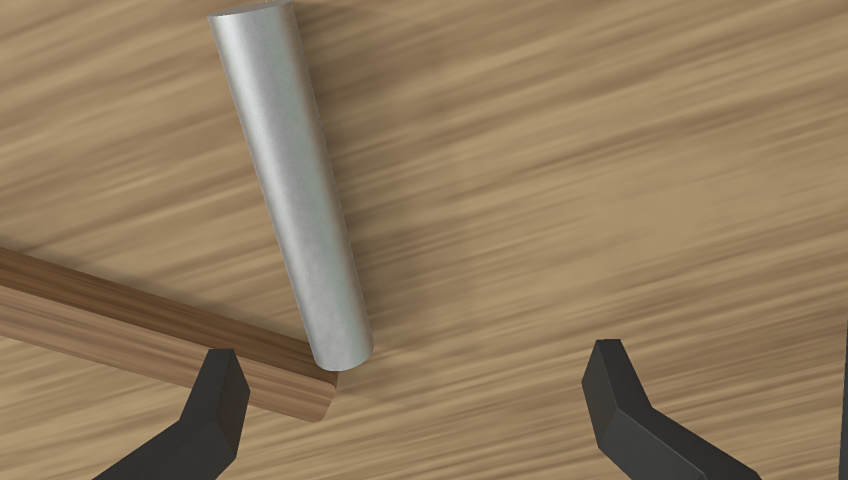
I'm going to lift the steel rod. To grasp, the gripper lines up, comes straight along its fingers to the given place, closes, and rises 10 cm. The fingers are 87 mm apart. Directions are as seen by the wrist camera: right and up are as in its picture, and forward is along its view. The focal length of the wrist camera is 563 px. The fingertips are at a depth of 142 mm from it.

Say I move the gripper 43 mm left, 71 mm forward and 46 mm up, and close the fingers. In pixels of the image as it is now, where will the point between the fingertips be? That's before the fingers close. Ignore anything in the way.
(304, 201)

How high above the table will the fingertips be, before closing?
12 mm

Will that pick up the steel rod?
Yes.

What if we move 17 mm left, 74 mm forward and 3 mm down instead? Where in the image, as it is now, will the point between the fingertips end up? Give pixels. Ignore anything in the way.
(375, 332)

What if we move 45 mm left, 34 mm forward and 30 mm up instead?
(273, 247)
